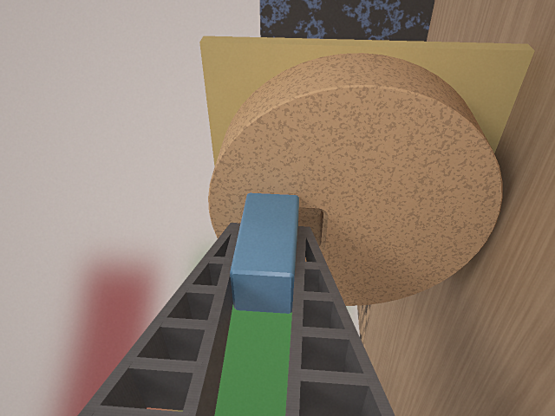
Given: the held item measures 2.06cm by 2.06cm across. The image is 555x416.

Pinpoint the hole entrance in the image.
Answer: (295, 231)
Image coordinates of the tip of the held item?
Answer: (273, 212)
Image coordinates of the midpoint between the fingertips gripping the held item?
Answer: (270, 233)
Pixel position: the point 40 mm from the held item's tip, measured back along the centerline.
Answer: (262, 290)
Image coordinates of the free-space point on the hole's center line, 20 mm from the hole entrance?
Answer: (292, 267)
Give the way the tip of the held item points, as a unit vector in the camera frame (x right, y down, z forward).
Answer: [0.08, -0.64, 0.77]
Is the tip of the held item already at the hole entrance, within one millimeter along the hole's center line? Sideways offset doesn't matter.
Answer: Yes
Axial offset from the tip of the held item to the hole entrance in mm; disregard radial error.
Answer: 0.3 mm
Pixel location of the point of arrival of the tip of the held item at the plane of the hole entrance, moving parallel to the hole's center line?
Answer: (273, 212)
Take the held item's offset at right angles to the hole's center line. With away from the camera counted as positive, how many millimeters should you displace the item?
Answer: 9.3 mm
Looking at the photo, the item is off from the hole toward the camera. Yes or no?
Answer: Yes
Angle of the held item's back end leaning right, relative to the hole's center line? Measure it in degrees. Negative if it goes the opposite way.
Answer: 0
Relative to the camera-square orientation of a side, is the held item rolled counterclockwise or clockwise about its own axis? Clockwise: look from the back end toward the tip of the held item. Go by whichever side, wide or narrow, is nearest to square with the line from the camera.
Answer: Counterclockwise
